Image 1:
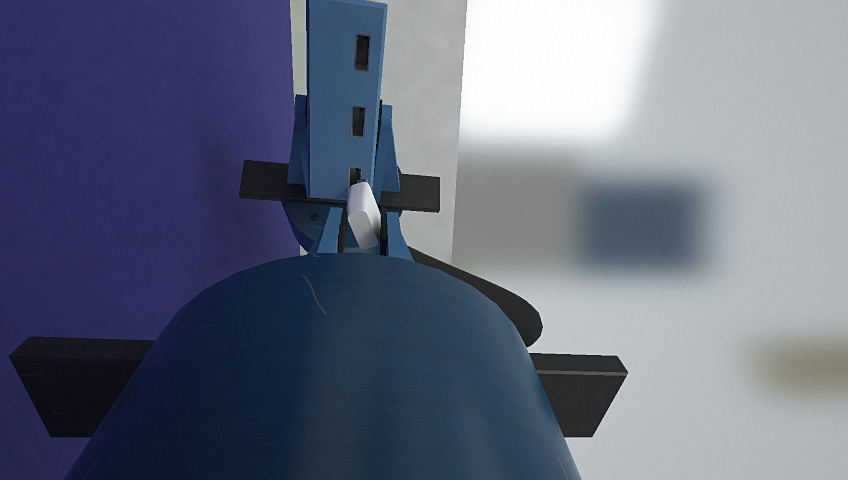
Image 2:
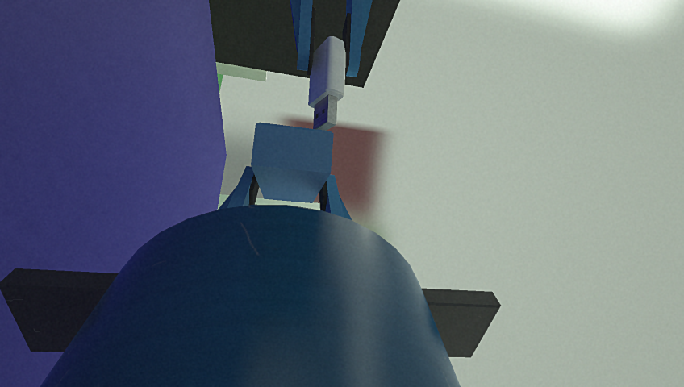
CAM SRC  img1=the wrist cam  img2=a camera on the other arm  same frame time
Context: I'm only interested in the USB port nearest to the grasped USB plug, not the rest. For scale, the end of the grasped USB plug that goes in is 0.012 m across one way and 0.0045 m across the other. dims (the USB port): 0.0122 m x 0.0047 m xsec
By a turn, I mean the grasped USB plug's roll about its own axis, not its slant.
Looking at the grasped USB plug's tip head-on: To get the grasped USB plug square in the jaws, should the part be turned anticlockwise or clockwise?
anticlockwise

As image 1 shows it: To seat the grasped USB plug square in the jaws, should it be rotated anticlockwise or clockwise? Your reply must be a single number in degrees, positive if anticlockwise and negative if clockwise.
-23

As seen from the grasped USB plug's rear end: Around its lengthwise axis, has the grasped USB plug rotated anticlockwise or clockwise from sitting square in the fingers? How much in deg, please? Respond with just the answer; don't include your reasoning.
23° anticlockwise

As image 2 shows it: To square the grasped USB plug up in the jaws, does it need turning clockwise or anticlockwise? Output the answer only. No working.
anticlockwise
